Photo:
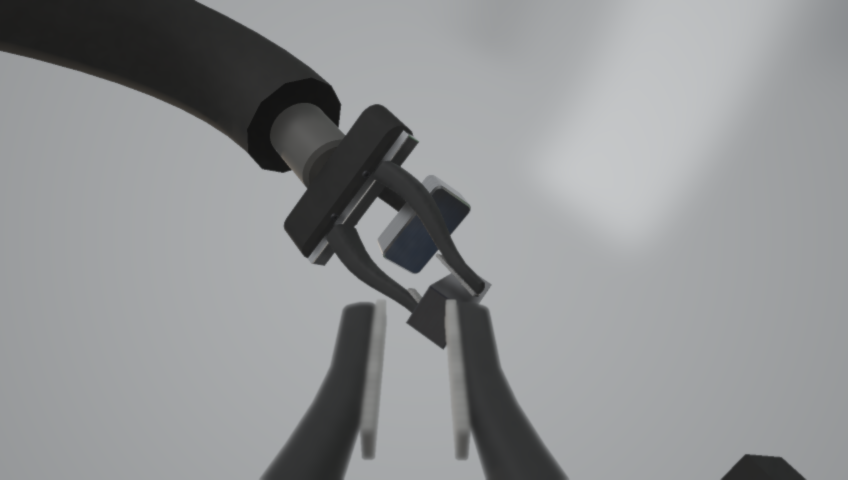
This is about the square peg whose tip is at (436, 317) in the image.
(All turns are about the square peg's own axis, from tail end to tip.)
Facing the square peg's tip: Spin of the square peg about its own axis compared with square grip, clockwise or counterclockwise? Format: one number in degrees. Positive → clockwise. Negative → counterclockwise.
-7.3
